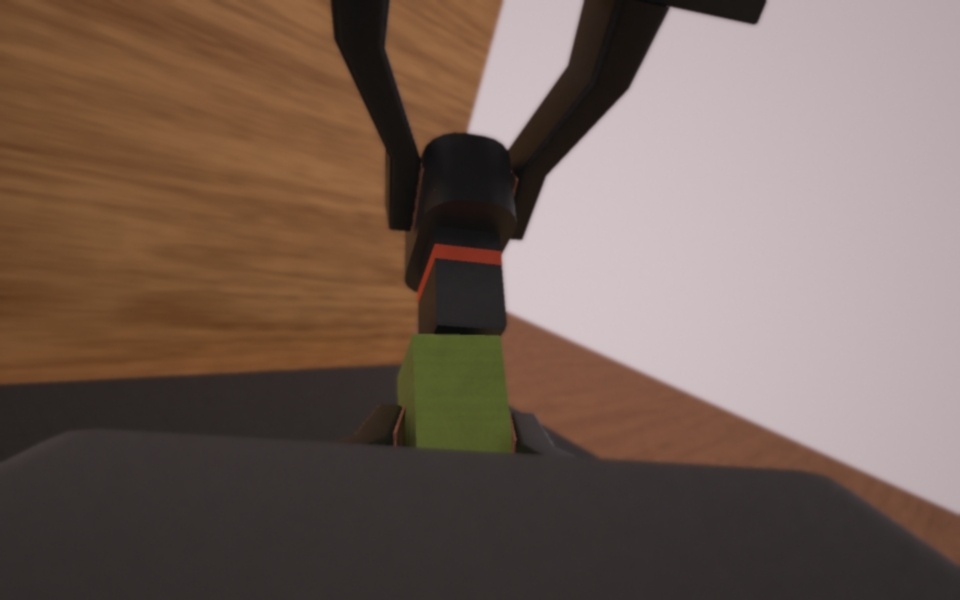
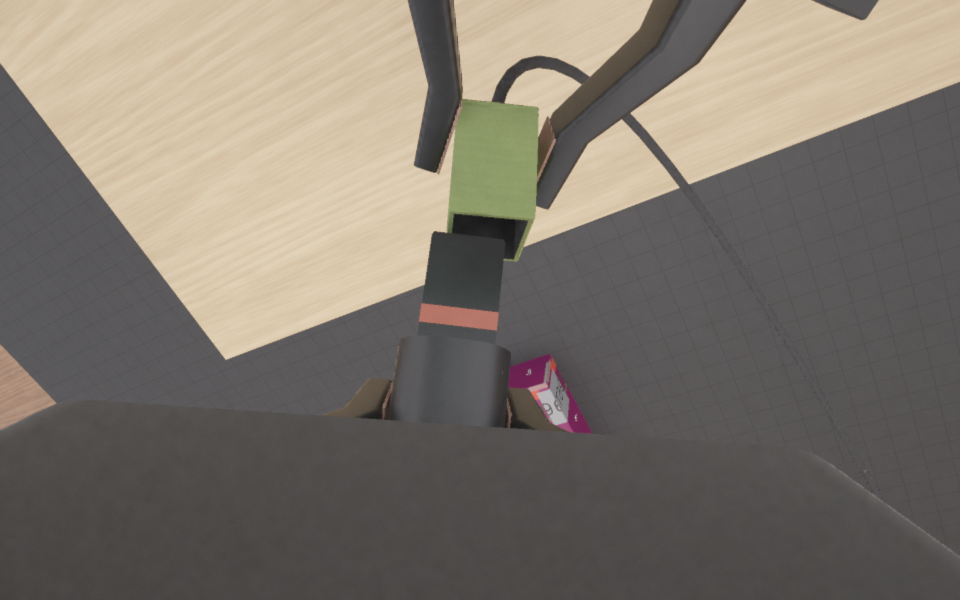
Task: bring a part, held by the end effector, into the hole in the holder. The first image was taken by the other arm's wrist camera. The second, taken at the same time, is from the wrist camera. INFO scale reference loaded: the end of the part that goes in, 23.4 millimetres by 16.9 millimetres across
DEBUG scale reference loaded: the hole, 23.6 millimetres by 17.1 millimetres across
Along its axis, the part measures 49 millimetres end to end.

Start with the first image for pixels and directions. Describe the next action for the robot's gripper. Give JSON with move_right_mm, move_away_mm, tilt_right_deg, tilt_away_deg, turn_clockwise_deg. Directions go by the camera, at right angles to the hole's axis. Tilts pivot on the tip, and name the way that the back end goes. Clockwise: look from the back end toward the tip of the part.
{"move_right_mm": -3.7, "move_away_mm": -3.2, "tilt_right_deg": -2, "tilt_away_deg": -2, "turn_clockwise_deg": 2}
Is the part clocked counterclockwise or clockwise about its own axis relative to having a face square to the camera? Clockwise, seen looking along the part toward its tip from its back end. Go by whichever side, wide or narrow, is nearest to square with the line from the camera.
Counterclockwise
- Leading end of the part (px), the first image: [460, 347]
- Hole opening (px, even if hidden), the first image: [445, 356]
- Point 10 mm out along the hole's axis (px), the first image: [443, 318]
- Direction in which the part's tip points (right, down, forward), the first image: [0.05, 0.87, -0.49]
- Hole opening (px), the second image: [486, 238]
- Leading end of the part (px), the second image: [467, 253]
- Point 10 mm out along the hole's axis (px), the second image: [483, 276]
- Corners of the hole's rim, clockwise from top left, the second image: [453, 213], [528, 220], [513, 259], [449, 254]
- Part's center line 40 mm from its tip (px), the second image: [447, 416]
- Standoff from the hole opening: 3.3 mm
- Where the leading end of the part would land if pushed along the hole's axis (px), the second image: [467, 240]
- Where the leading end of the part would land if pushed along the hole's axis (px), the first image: [461, 360]
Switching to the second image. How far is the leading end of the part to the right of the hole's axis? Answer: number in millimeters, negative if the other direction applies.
-4.5
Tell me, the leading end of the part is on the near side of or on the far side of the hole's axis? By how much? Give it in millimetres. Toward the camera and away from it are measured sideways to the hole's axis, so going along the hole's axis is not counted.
Far side, 2.0 mm
